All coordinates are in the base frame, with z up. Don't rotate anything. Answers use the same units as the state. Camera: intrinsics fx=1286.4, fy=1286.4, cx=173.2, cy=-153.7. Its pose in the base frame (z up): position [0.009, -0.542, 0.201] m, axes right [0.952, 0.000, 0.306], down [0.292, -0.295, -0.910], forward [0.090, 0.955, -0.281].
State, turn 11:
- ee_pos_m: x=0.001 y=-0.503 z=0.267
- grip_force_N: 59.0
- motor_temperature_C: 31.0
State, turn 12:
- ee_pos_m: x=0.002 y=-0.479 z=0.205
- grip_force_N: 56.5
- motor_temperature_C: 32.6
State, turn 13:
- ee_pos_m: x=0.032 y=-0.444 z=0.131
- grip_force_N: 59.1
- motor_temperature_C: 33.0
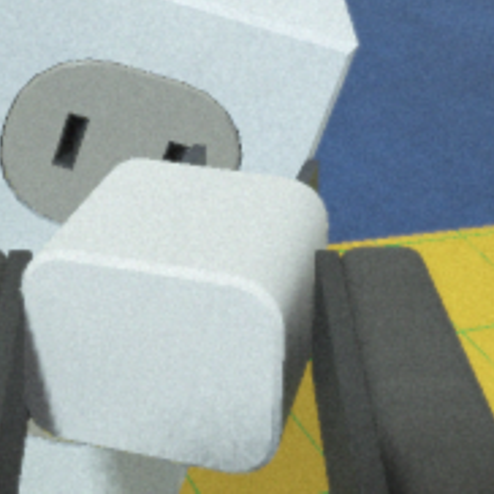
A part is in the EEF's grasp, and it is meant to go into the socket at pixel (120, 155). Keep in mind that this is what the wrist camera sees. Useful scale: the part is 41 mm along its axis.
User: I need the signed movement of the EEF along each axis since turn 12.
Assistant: x=0.030 y=0.035 z=-0.074
